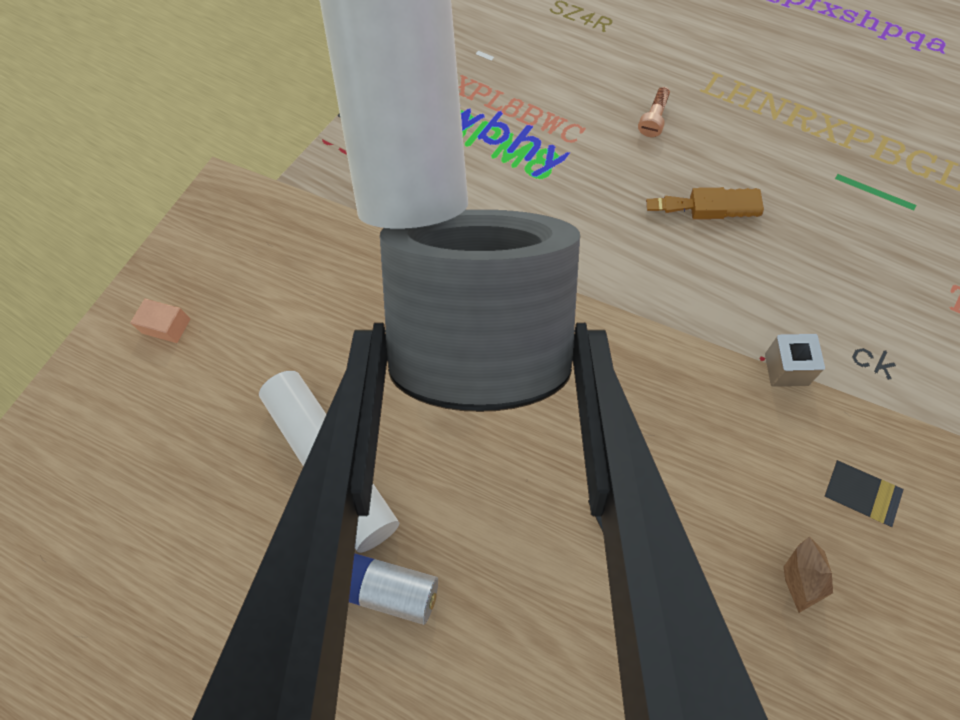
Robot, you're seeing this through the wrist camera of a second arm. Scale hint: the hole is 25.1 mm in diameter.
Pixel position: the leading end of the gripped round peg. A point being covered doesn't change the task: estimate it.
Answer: (413, 207)
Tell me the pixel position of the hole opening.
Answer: (479, 231)
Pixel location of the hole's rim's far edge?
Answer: (477, 216)
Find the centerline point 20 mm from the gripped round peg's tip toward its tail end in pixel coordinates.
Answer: (400, 107)
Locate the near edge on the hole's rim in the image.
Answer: (483, 248)
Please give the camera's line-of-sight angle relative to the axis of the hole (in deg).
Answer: 76
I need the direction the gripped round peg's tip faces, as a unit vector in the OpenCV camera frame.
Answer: [0.07, 0.84, 0.54]
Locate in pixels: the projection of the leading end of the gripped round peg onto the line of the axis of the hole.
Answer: (479, 214)
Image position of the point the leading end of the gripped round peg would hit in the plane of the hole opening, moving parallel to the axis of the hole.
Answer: (413, 223)
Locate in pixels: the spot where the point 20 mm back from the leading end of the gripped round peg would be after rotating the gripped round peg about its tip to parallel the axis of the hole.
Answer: (408, 105)
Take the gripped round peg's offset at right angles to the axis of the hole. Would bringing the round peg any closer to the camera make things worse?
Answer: No
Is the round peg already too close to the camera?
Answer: No
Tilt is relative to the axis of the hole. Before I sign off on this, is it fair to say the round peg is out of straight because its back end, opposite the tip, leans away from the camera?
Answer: No
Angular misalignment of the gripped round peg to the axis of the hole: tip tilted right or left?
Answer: right
